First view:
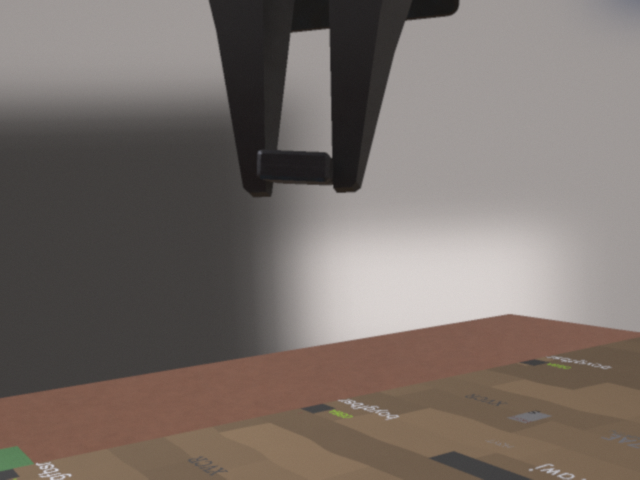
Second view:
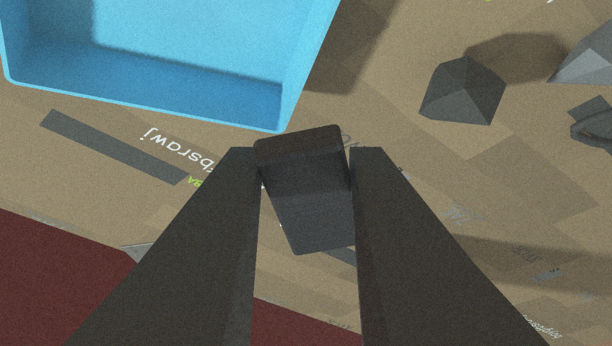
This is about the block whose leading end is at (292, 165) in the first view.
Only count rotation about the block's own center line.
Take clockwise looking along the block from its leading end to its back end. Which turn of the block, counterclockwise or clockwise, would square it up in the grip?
counterclockwise
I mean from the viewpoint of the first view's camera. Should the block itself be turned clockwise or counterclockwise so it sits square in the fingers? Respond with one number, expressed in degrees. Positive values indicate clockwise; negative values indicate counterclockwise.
-5
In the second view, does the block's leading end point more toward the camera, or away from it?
away
